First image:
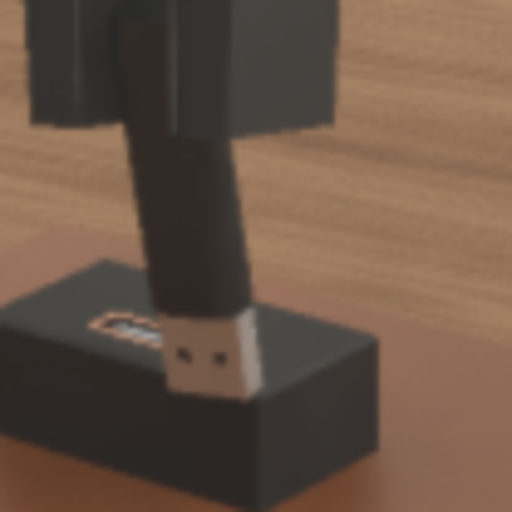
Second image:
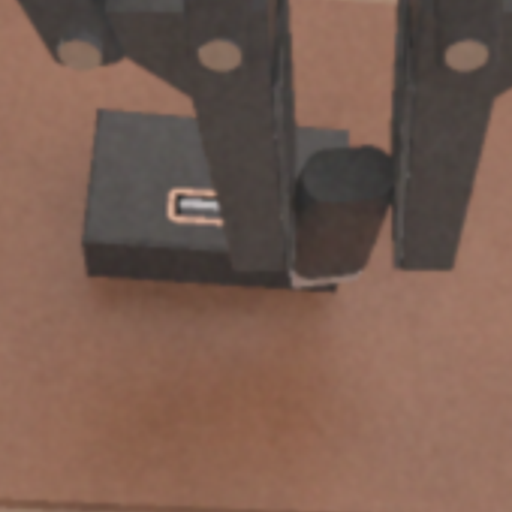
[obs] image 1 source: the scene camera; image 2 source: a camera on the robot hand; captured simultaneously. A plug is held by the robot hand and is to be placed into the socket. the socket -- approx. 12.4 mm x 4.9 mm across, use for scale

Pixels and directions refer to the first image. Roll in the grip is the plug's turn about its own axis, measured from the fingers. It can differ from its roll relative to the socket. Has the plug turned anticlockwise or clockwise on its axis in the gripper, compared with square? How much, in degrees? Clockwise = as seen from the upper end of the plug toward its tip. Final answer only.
anticlockwise, 8°

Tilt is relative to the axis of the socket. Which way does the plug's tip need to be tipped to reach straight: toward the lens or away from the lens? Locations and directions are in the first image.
Toward the lens, by 4°.

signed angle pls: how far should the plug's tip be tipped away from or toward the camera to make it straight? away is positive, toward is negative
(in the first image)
-4°

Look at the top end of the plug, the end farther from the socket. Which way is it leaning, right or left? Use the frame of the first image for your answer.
Left

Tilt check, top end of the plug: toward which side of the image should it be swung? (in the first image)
Right

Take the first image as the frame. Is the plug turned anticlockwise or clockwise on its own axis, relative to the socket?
anticlockwise

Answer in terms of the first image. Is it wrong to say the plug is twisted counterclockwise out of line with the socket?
No

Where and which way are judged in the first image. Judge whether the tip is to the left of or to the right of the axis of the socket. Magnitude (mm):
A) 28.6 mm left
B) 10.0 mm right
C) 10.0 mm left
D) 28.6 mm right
B

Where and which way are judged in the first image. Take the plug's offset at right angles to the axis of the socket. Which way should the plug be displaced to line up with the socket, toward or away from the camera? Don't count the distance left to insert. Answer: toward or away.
away

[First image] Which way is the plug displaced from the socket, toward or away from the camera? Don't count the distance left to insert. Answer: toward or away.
toward
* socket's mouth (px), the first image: [141, 330]
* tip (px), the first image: [215, 388]
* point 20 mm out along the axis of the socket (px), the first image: [140, 190]
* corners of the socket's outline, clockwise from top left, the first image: [94, 325], [116, 315], [188, 335], [166, 346]
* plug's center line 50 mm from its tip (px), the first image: [162, 32]
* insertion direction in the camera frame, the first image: [-0.01, 0.90, 0.43]
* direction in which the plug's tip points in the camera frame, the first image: [0.13, 0.86, 0.49]
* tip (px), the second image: [324, 272]
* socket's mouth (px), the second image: [207, 207]
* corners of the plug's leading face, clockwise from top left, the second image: [289, 264], [355, 256], [358, 280], [292, 288]
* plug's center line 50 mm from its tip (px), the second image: [347, 181]
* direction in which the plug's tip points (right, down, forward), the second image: [-0.08, 0.28, 0.96]
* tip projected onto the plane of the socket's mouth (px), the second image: [323, 274]
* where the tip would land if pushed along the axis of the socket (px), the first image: [215, 394]

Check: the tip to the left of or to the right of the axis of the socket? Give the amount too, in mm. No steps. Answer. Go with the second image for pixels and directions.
right, 23.1 mm

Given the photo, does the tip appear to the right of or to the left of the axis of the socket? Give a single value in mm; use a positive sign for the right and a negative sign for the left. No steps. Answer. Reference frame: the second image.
23.1

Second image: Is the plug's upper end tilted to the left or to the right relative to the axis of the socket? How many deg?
left, 3°
